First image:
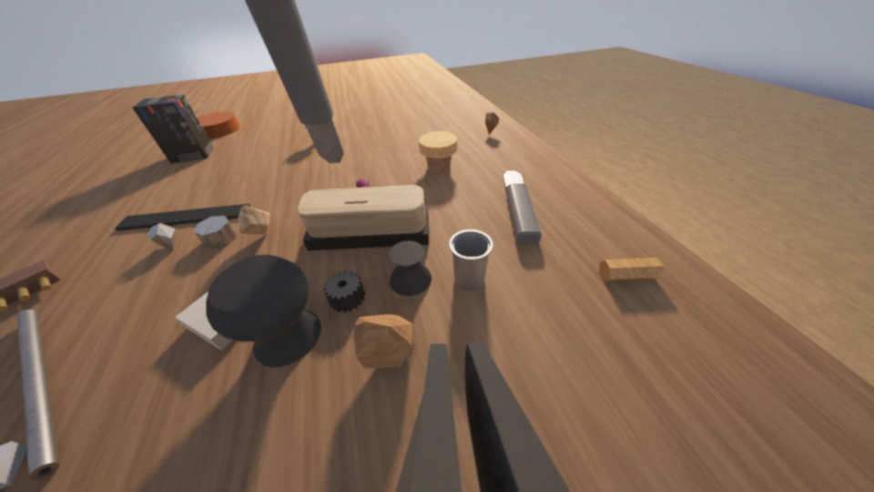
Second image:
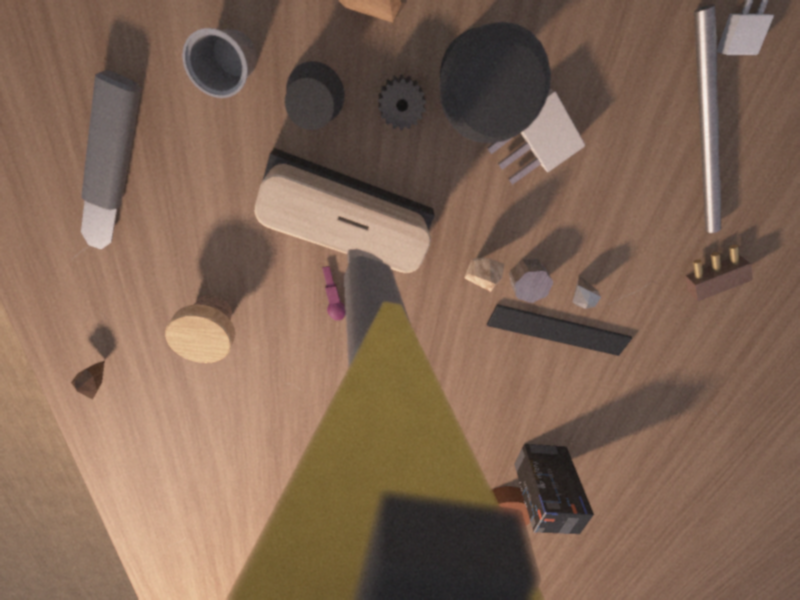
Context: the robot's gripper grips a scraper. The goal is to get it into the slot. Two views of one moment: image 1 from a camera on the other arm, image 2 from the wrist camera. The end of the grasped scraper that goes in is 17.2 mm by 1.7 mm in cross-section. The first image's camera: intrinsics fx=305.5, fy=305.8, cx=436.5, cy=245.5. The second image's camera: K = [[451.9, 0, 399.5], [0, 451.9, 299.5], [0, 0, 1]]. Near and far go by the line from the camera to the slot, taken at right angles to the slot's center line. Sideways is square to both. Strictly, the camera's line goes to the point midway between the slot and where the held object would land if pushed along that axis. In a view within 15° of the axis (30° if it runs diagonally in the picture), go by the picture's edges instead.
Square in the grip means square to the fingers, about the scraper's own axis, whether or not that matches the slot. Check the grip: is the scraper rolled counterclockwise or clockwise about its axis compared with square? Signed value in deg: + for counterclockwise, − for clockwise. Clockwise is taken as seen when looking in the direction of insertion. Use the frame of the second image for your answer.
-10

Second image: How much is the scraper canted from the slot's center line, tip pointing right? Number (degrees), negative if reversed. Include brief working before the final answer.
Tip at (364, 251)
50 mm back along its center line: (371, 288)
If it were straight, that would be at (366, 300)
The difference has a component of 5.0 px right
At about 2.56 px/mm, that's 5.0 / 2.56 = 2.0 mm
Its tail end leans asin(2.0 / 50) = 2° that way, so its tip points left
Answer: -2

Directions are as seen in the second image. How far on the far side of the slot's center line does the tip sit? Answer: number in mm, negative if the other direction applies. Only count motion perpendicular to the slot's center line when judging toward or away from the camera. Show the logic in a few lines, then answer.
The second image: tip at (364, 251), slot at (353, 223)
The first image: tip at (335, 162), slot at (356, 202)
Let g be the gap along the axis, d the offset away from the second image's camera, and s the offset to the right in the second image
s ≈ 5.3 mm
In the second image it looks 13.5 mm out along the axis: 0.32 g + 0.95 d - 0.03 s = 13.5
In the first image it looks 29.7 mm out along the axis: 0.77 g + 0.63 d - 0.01 s = 29.7
Solving: g = 37.1 mm, d = 1.9 mm
Answer: 1.9

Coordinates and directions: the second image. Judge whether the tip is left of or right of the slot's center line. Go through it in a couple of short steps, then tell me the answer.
Tip at (364, 251), slot at (353, 223)
Gap along the axis ≈ 36.9 mm
Pushed straight in, it lands at (363, 226)
Its miss has a component of 9.5 px right
Scale that way ≈ 1.79 px/mm
Offset = 9.5 / 1.79 = 5.3 mm
Answer: right
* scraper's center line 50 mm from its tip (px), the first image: (307, 92)
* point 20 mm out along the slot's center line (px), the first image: (349, 181)
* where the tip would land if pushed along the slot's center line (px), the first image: (348, 202)

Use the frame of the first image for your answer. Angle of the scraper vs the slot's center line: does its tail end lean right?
no

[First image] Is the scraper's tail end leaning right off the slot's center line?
no

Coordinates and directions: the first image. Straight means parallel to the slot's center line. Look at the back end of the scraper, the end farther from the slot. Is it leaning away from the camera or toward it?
Toward it
